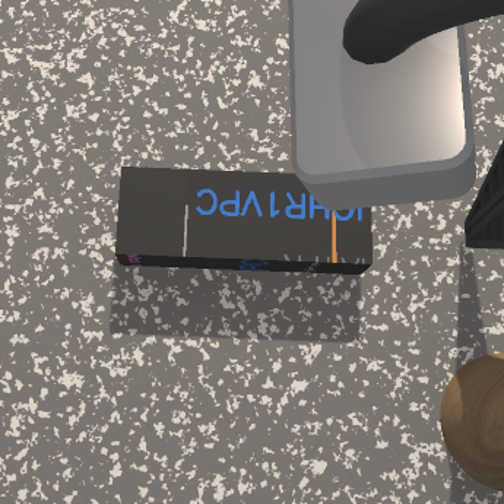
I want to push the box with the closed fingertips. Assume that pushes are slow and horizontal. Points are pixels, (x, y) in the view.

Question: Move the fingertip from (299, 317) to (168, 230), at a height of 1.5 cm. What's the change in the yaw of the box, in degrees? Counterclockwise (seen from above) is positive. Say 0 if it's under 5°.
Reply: -17
